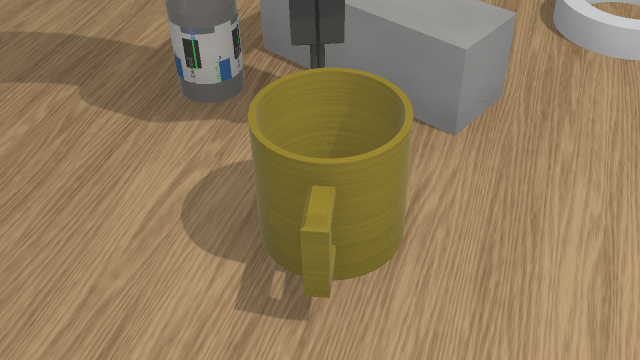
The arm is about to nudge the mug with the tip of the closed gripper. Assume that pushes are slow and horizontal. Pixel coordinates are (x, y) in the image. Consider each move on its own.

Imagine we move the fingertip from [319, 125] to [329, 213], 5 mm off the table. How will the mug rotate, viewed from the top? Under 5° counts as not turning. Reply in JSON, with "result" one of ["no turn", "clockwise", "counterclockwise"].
{"result": "no turn"}

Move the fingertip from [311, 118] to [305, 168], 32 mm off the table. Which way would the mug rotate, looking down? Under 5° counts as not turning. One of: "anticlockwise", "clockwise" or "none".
anticlockwise

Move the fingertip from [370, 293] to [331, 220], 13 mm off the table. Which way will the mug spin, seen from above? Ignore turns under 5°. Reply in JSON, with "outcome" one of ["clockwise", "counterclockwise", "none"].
{"outcome": "none"}

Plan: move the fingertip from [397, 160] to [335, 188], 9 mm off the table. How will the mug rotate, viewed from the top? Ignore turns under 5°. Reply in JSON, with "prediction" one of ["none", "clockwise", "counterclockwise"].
{"prediction": "counterclockwise"}

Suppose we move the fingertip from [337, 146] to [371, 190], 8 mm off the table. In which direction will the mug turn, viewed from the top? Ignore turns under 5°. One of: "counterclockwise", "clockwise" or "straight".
clockwise

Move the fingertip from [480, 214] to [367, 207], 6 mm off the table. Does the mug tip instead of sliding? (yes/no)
no

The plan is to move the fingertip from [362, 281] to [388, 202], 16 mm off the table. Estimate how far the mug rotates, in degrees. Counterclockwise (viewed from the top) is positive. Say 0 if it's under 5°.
38

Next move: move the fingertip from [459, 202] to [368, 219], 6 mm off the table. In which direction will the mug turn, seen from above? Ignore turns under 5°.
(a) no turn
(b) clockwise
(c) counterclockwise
a
